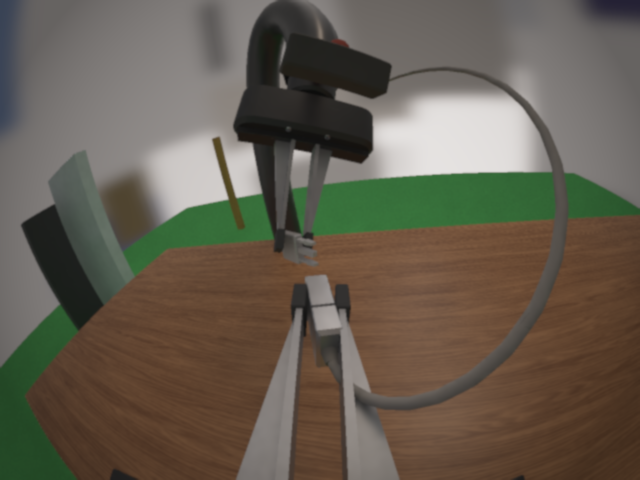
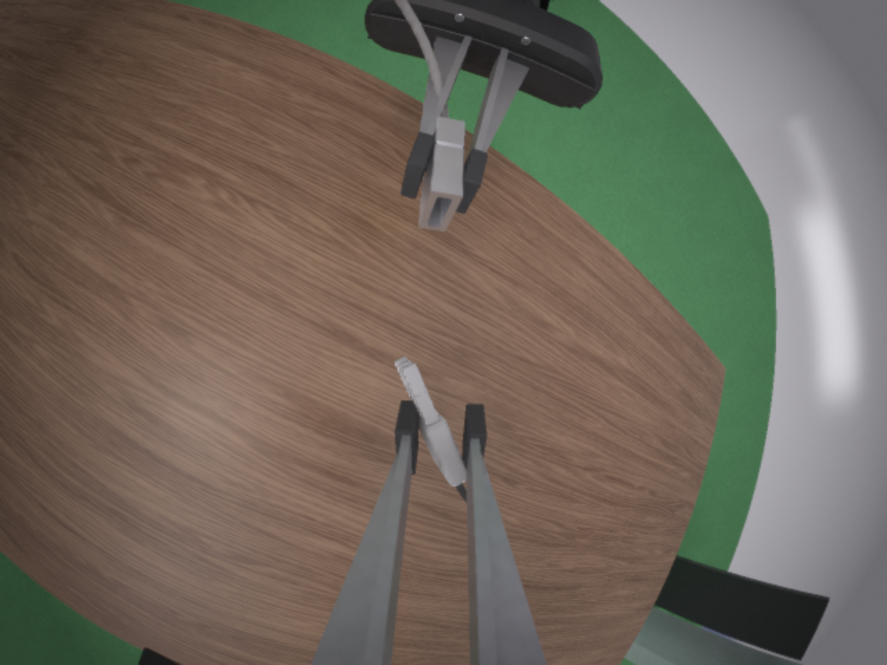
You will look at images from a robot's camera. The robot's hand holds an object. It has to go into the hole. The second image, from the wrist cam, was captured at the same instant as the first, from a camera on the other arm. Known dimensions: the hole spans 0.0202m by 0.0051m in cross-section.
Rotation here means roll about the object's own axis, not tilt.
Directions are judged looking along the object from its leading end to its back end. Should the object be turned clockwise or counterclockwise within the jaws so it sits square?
Clockwise
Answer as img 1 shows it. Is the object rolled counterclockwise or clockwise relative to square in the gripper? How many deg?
19 deg counterclockwise
